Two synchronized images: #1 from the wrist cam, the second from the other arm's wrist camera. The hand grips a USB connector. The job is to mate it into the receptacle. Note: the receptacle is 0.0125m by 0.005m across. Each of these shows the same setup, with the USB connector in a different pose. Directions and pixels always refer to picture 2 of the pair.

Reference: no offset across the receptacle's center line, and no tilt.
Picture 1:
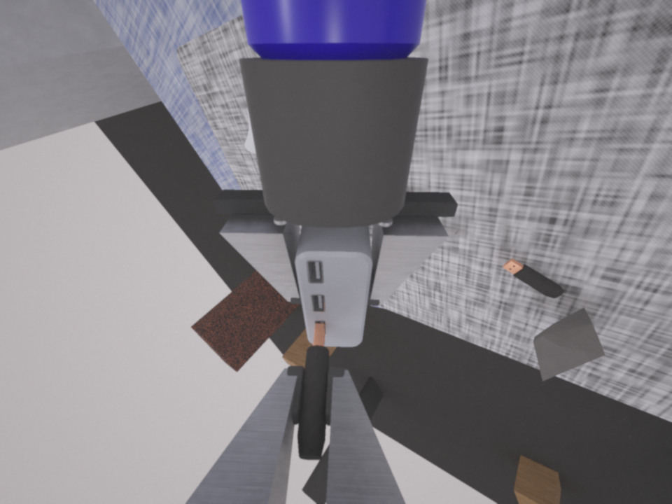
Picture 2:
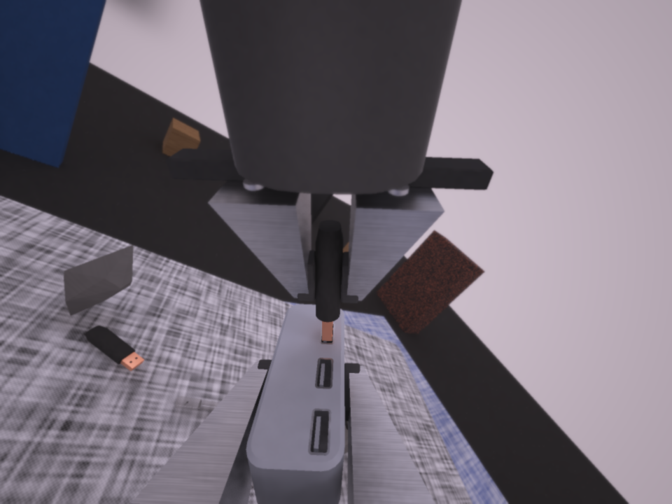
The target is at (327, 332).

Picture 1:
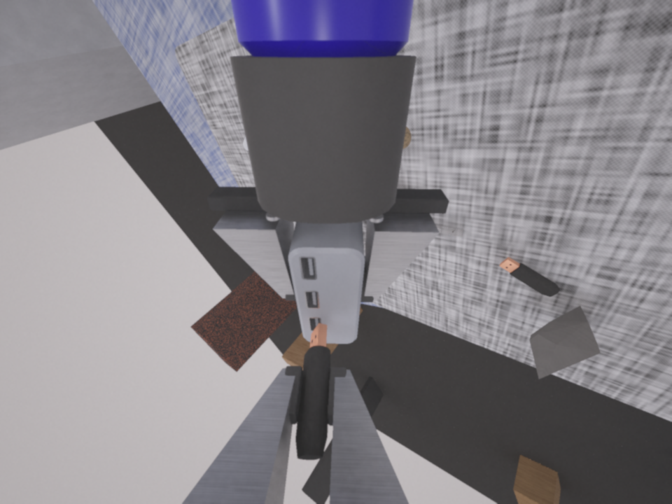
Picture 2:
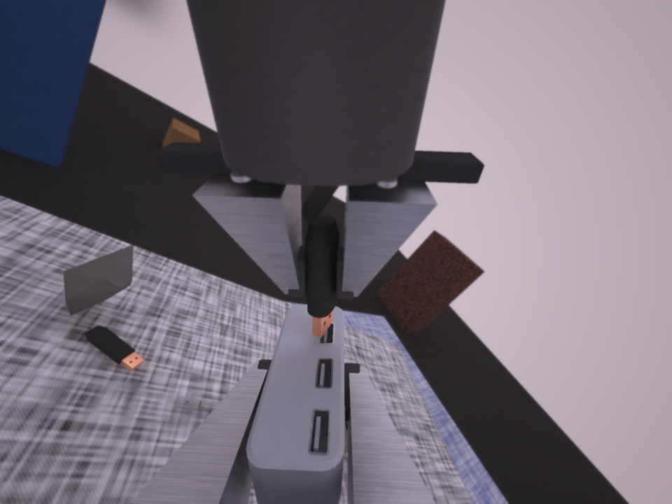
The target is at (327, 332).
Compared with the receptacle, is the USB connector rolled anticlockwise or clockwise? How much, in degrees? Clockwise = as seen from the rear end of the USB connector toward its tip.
clockwise, 22°

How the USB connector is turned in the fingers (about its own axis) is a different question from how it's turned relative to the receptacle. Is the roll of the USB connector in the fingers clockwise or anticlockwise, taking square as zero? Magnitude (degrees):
clockwise, 22°

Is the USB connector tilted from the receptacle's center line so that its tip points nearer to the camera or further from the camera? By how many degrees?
0°

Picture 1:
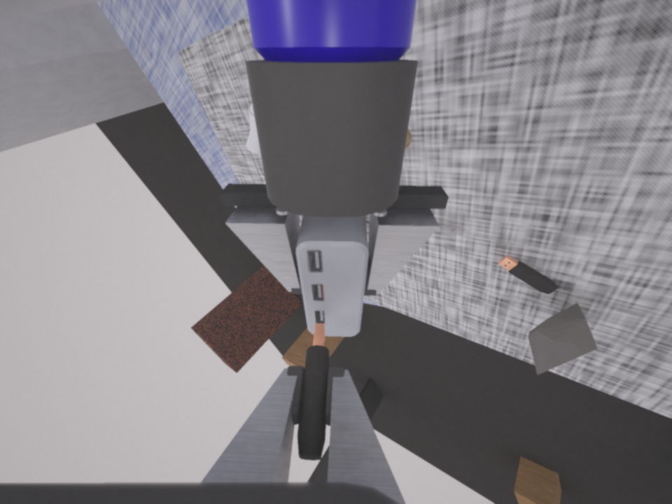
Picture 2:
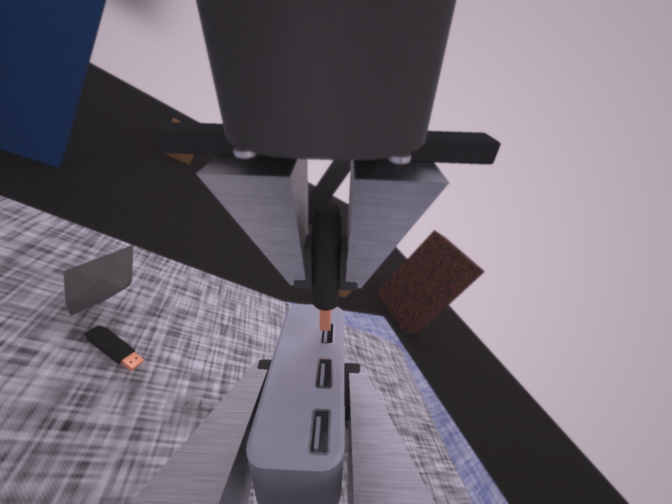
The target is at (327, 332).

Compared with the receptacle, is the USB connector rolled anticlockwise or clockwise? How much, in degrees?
0°

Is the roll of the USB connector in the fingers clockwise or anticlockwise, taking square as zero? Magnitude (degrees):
0°

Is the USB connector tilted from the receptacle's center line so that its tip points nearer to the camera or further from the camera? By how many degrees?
0°

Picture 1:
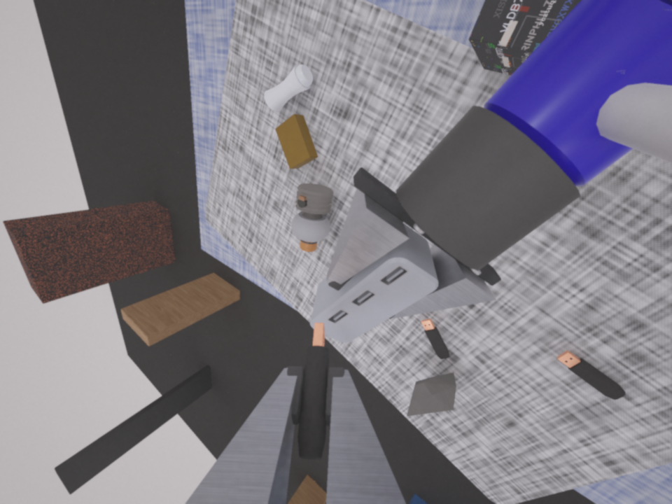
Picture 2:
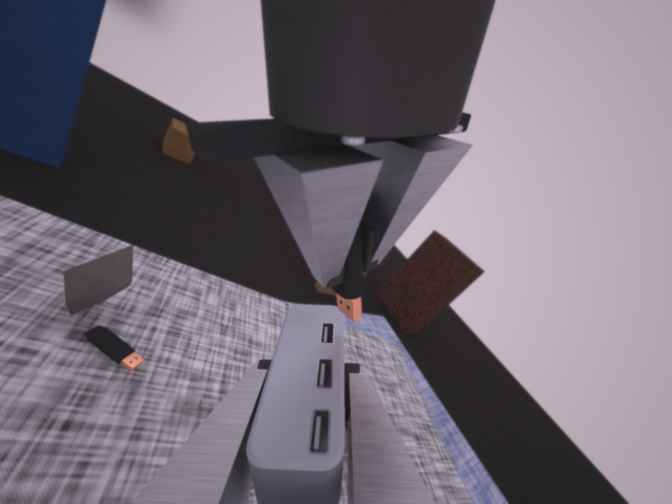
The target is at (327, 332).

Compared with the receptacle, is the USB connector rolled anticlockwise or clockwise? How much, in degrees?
anticlockwise, 36°

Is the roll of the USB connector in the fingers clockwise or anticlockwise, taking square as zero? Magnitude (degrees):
0°

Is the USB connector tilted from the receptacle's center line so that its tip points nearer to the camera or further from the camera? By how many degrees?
nearer, 3°

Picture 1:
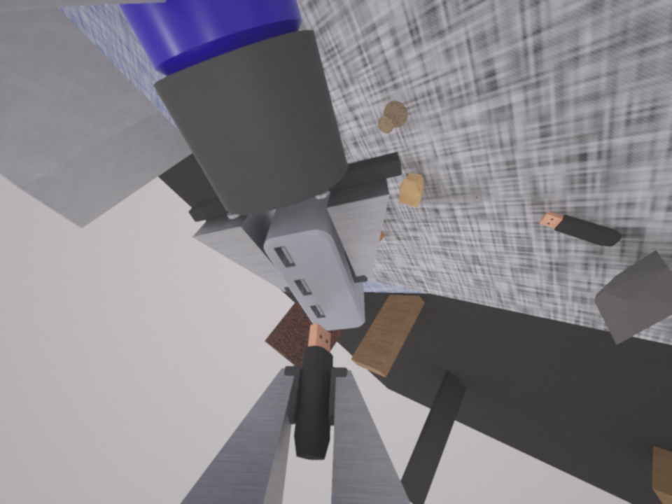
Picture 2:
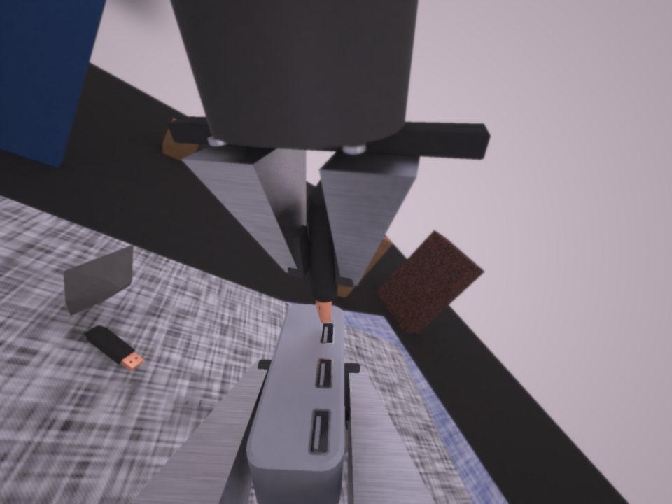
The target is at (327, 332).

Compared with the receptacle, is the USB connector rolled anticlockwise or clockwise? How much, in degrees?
anticlockwise, 15°

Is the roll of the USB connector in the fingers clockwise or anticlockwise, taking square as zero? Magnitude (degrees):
anticlockwise, 31°

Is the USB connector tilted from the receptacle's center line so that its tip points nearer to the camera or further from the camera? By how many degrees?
0°

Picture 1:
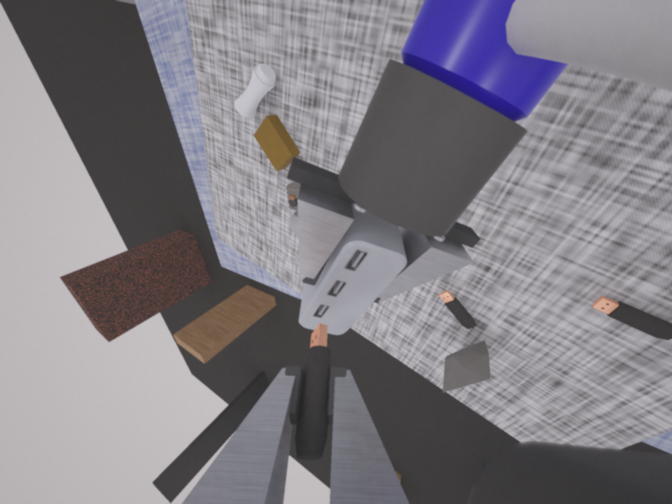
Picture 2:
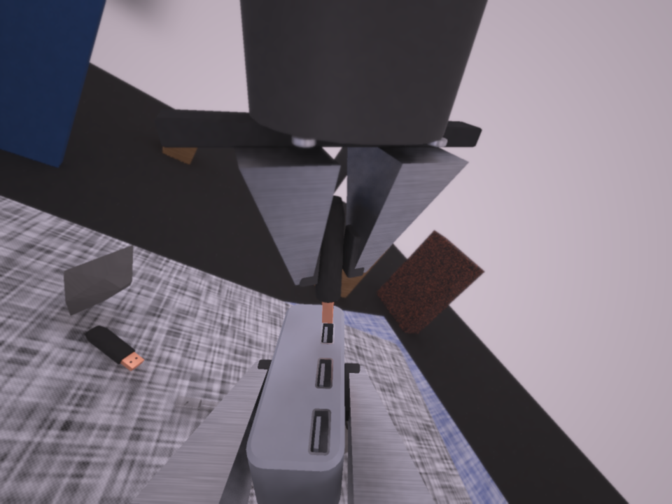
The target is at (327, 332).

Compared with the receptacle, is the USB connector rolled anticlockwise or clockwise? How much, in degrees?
0°

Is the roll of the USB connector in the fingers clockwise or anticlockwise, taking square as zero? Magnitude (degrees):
clockwise, 23°

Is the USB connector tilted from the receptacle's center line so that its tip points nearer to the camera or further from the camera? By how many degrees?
further, 1°
